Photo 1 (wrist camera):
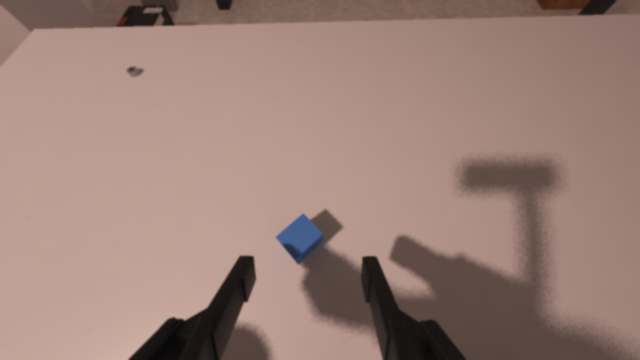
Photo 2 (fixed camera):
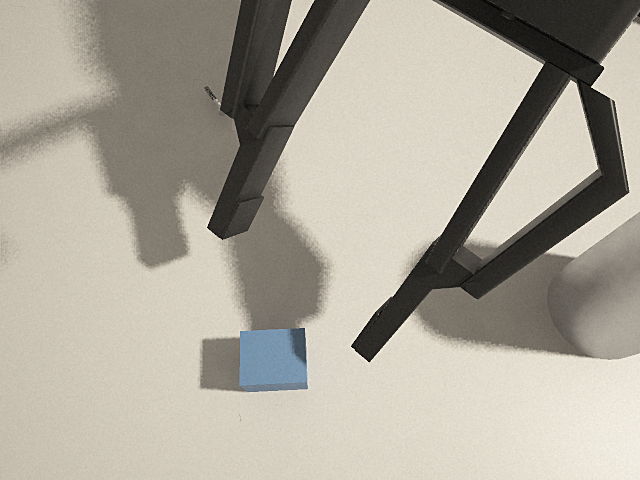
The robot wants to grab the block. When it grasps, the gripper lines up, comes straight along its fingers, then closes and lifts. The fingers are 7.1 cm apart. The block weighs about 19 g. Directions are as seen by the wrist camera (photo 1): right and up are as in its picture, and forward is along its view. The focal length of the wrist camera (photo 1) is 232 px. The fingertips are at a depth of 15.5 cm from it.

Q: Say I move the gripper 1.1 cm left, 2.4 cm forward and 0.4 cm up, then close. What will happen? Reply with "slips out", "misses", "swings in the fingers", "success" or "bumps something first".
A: slips out

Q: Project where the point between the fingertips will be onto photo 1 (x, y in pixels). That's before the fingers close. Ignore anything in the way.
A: (294, 250)

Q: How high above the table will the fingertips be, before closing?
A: 3.2 cm

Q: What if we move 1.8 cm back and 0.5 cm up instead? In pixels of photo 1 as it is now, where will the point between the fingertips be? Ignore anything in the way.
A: (306, 271)

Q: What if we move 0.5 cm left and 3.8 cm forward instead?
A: (304, 250)

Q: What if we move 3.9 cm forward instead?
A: (310, 250)

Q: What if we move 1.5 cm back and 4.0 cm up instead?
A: (306, 211)

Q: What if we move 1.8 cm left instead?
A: (281, 267)

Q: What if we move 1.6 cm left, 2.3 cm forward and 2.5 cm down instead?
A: (288, 288)

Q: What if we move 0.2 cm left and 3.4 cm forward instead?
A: (307, 252)
